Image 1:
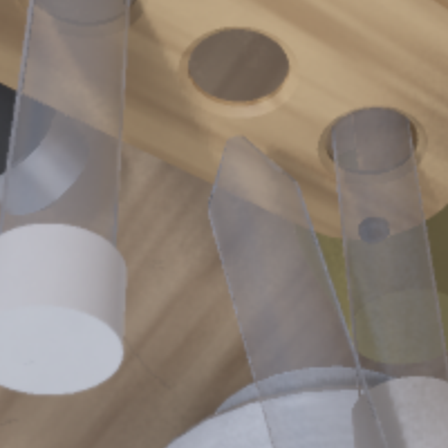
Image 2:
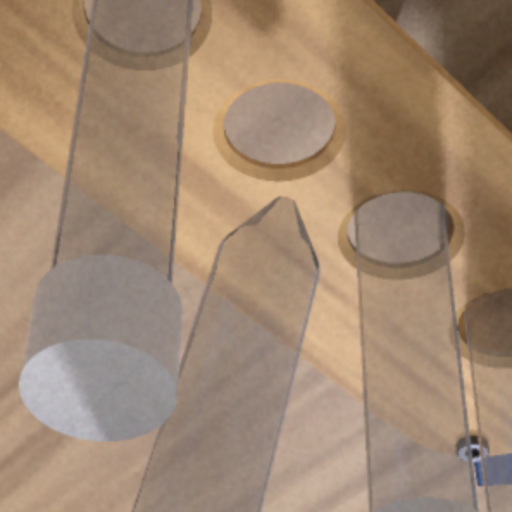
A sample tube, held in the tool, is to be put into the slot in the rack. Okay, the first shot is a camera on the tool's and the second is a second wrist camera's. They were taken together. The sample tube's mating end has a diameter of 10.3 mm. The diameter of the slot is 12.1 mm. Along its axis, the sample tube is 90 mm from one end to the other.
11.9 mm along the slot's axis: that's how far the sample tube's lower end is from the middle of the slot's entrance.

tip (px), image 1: (236, 143)
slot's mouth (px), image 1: (239, 73)
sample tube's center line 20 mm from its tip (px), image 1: (277, 275)
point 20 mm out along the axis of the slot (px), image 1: (243, 193)
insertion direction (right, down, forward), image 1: [-0.14, -0.75, 0.65]
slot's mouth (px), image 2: (279, 132)
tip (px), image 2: (284, 205)
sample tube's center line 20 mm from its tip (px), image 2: (245, 340)
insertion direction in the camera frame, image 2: [0.09, -0.72, 0.69]
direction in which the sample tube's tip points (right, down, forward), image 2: [0.27, -0.66, 0.70]
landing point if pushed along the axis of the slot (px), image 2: (284, 131)
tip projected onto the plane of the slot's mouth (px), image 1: (234, 75)
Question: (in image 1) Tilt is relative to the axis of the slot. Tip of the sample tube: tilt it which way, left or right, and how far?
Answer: 11° to the right
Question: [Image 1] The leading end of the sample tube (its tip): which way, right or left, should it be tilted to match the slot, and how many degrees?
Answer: Right, 11°
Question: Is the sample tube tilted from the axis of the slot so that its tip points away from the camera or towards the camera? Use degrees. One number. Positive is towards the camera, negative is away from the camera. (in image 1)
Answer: 1
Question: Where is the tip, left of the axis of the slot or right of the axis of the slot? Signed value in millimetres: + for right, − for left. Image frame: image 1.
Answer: -1
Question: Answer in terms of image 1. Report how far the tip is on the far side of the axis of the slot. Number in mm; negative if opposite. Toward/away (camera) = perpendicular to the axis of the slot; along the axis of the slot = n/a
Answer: 0
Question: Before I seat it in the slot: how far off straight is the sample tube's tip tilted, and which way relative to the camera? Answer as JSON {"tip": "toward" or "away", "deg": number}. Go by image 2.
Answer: {"tip": "away", "deg": 3}
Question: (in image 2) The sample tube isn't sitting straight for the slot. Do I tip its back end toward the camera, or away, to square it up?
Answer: Away
